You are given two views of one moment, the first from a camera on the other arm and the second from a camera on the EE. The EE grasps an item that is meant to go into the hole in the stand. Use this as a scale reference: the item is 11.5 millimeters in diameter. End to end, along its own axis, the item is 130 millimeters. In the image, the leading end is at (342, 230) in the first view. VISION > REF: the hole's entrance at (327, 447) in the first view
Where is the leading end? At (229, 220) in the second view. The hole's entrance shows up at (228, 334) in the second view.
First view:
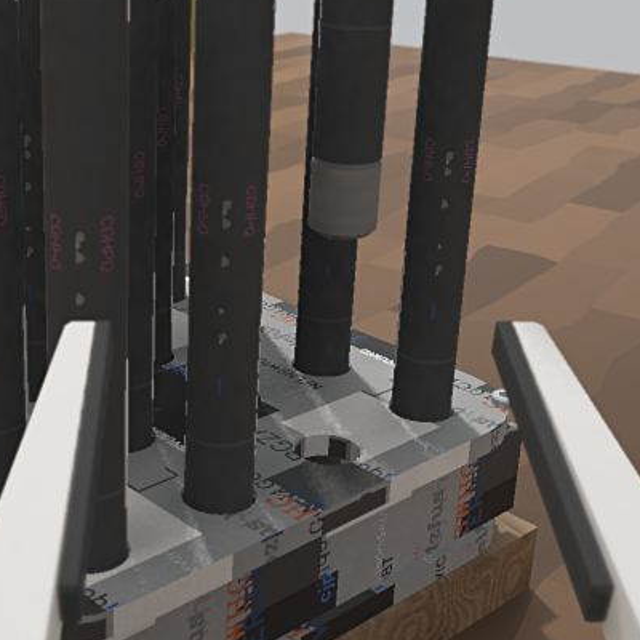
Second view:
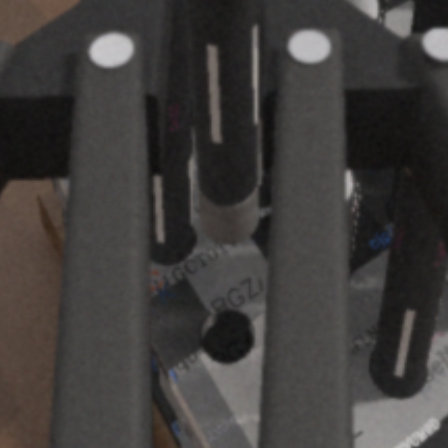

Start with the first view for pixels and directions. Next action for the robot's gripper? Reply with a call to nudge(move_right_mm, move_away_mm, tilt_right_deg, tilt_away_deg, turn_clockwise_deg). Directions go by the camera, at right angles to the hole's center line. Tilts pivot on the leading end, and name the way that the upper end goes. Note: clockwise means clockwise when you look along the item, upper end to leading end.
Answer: nudge(0.1, 0.0, 0, 2, 0)
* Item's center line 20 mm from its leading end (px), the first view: (349, 113)
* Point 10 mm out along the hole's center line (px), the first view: (331, 397)
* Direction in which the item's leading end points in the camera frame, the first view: [-0.02, 0.93, 0.36]
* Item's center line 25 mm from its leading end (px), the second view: (226, 136)
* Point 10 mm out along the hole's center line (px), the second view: (228, 308)
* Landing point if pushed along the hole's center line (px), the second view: (228, 334)
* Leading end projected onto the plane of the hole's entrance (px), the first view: (327, 447)
